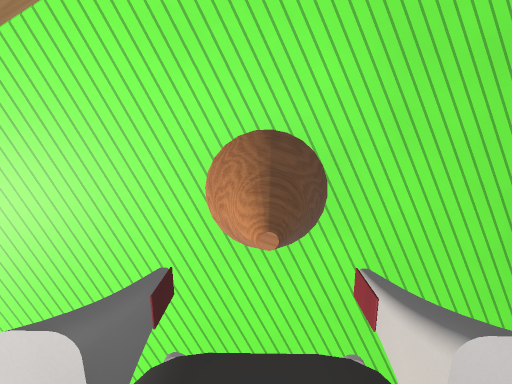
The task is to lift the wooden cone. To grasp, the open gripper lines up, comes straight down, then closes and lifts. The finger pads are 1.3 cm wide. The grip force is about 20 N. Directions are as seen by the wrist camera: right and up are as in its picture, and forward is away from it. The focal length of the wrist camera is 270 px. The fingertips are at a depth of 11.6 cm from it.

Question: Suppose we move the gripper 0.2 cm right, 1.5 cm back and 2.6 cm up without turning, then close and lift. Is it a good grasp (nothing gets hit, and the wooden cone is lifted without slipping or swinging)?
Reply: Yes
